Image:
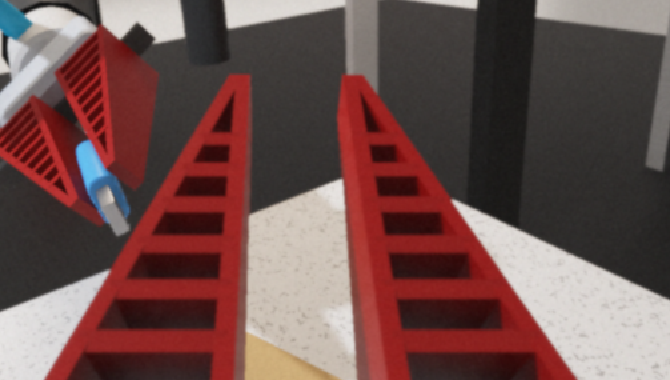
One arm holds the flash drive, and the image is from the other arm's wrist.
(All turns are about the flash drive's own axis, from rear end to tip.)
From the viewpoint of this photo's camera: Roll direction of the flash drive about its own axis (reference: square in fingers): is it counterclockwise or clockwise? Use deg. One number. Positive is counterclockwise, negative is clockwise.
-22
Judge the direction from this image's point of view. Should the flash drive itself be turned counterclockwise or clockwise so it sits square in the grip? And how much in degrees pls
22° counterclockwise
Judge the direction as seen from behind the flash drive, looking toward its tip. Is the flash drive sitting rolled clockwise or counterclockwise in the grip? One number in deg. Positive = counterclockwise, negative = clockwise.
22
